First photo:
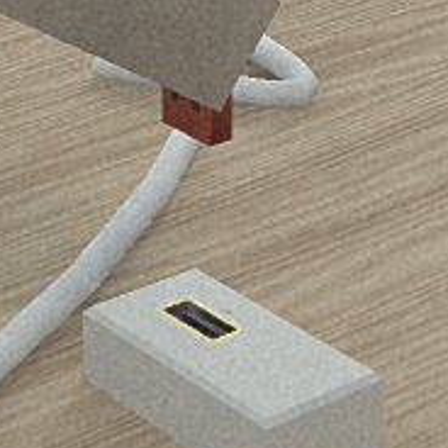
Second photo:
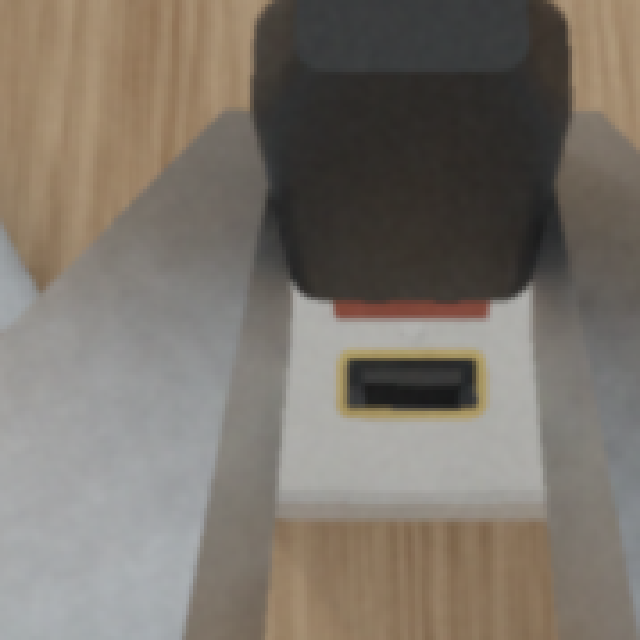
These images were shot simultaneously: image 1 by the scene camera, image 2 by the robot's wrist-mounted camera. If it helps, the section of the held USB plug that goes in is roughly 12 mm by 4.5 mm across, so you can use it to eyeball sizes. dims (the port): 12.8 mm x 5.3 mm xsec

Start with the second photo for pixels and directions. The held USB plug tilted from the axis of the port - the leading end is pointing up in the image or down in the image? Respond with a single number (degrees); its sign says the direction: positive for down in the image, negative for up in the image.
0.1
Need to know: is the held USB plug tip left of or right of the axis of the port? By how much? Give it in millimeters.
left, 0.1 mm
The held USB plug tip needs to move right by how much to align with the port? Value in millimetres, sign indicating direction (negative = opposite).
0.1
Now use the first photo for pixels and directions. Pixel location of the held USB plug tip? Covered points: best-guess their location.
(197, 131)
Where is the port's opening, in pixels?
(199, 319)
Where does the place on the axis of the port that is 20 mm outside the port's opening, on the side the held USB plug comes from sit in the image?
(198, 203)
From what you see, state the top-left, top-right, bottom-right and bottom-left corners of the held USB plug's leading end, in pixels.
(161, 123), (184, 115), (234, 140), (210, 148)
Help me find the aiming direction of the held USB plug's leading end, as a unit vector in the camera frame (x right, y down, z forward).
[0.02, 0.92, 0.39]
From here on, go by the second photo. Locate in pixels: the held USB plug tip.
(411, 292)
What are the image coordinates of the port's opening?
(411, 383)
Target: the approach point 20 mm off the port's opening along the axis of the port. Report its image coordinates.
(412, 331)
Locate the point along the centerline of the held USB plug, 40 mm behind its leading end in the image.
(411, 87)
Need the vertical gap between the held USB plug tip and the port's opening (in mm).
32.0 mm
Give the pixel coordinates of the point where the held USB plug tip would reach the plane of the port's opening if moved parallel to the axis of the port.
(411, 383)
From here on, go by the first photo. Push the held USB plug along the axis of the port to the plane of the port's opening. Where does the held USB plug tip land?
(199, 319)
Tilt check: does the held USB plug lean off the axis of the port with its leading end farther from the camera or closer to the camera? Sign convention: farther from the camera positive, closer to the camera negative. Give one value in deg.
-0.1
